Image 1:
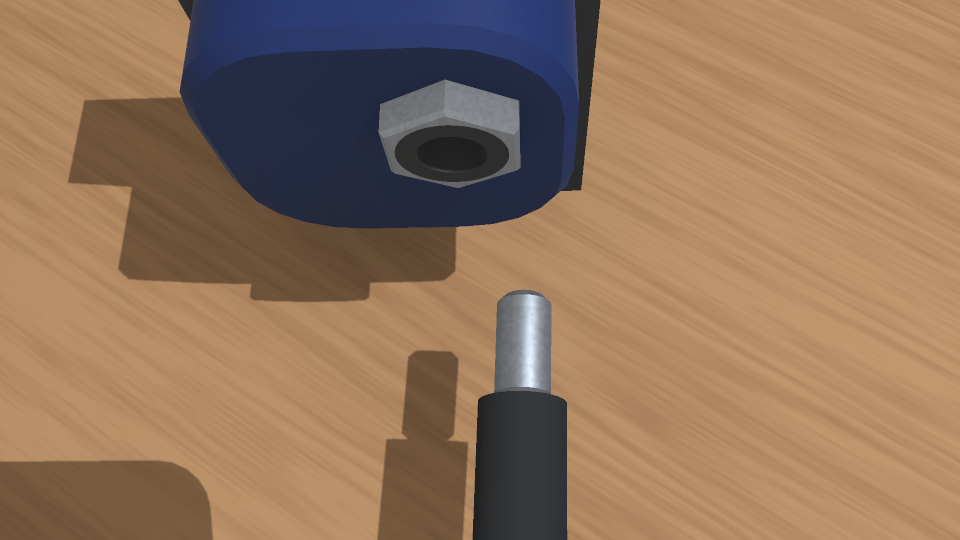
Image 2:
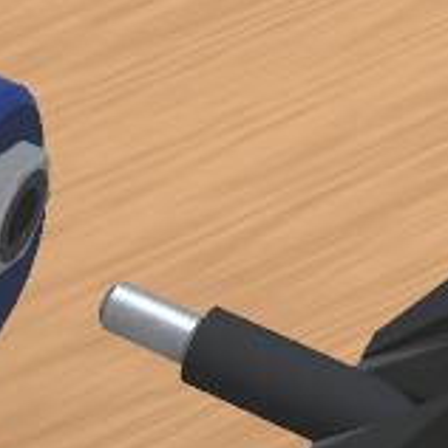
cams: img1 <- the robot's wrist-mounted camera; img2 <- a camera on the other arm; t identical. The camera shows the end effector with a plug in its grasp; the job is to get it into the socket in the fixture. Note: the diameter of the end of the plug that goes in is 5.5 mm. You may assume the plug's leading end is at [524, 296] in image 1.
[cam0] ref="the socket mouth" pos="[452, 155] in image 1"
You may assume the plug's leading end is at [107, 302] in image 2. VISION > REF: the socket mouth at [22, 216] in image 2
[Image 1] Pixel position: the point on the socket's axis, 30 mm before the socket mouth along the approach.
[444, 520]
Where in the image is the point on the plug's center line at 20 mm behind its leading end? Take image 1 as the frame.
[520, 498]
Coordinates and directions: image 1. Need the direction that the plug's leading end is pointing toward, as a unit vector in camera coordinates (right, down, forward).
[0.04, -0.92, 0.39]
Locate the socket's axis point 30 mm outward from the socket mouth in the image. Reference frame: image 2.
[309, 340]
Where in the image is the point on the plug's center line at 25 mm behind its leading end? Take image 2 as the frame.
[322, 399]
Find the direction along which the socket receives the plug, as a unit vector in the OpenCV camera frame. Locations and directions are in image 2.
[-0.87, -0.42, 0.25]
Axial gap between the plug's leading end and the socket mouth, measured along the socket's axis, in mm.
6.2 mm
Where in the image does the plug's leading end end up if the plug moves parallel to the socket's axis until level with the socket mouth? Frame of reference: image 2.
[55, 279]
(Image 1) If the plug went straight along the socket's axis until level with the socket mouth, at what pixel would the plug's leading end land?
[523, 240]
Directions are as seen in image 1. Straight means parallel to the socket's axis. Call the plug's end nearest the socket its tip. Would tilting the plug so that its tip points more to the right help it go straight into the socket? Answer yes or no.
no
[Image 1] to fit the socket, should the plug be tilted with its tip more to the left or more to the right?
left
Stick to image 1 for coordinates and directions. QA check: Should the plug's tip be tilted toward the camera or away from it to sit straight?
The tip should be tilted 2° toward the camera.
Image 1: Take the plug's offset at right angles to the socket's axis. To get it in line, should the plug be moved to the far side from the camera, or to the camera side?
To the camera side, 18.2 mm.
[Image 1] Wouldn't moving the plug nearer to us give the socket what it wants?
Yes
